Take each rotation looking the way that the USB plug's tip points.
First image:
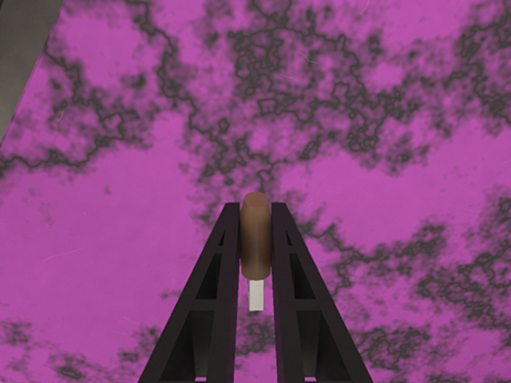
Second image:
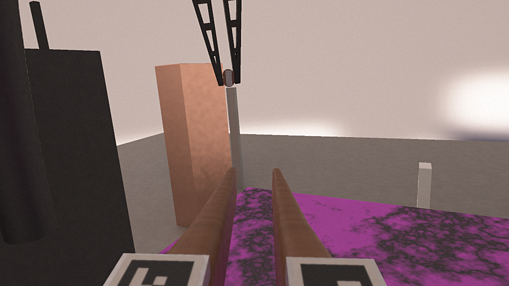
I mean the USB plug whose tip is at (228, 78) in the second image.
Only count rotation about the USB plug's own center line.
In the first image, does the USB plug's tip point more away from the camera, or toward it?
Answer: away
